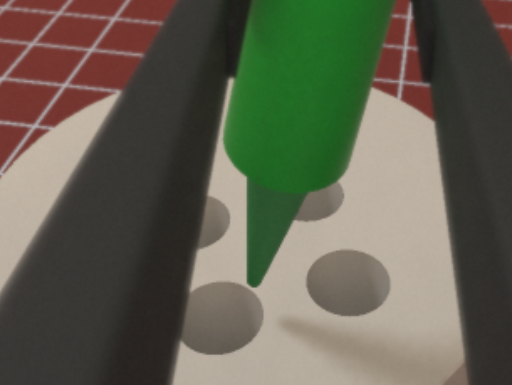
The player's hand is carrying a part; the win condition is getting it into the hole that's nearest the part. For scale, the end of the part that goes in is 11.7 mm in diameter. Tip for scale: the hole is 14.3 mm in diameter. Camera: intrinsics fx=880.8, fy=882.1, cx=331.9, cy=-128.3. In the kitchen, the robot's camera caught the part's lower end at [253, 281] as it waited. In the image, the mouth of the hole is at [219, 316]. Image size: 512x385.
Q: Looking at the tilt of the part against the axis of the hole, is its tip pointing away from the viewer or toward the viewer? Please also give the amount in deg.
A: away, 6°
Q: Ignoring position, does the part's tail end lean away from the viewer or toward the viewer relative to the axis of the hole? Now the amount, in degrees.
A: toward, 6°
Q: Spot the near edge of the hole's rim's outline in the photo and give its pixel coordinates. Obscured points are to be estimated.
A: [219, 354]
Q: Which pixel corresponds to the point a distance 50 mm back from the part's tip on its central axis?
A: [315, 28]
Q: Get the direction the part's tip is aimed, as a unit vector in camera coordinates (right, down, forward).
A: [-0.20, 0.88, 0.43]
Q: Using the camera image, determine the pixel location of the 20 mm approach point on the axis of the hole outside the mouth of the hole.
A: [216, 217]
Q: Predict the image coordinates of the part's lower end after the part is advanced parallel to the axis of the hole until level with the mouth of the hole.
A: [254, 311]
